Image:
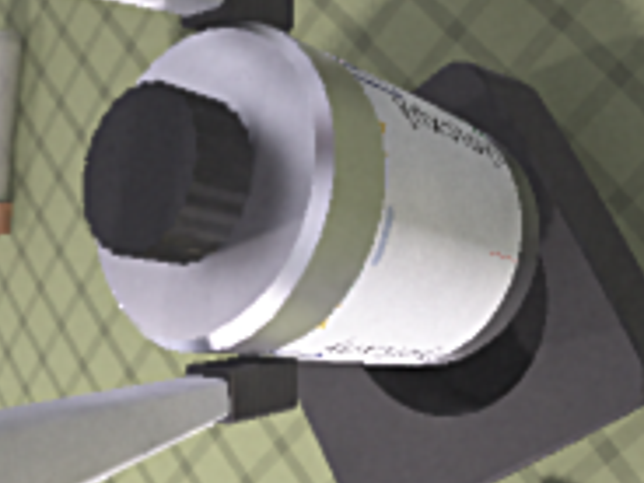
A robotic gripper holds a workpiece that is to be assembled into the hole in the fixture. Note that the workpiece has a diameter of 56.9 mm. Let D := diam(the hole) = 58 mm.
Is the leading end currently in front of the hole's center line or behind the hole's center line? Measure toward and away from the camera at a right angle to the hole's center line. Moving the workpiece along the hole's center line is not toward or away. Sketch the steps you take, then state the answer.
Leading end at [432, 242], hole at [437, 297]
Gap along the axis ≈ 3.8 mm
Pushed straight in, it lands at [440, 242]
Its miss has a component of 5.5 px toward the viewer
Scale that way ≈ 3.58 px/mm
Offset = 5.5 / 3.58 = 1.5 mm
Answer: In front
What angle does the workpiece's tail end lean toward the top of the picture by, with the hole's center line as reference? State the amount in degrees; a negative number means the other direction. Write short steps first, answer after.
Leading end at [432, 242]
50 mm back along its center line: [293, 205]
If it were straight, that would be at [290, 242]
The difference has a component of 36.0 px toward the top of the picture
At about 5.3 px/mm, that's 36.0 / 5.3 = 6.8 mm
Its tail end leans asin(6.8 / 50) = 8° that way, so its leading end points toward the bottom of the picture
Answer: +8
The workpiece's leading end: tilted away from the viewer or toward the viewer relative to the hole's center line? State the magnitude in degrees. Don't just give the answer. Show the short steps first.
If it were straight, the workpiece would be seen about 32° from end-on
It's seen about 32° from end-on
Its tail end leans 32 - 32 = 0°
Answer: 0°
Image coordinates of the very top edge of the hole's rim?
[431, 176]
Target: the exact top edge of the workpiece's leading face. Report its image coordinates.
[434, 134]
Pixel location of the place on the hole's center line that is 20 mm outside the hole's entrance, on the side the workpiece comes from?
[389, 301]
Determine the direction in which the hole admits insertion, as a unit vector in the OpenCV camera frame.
[0.62, -0.13, 0.77]
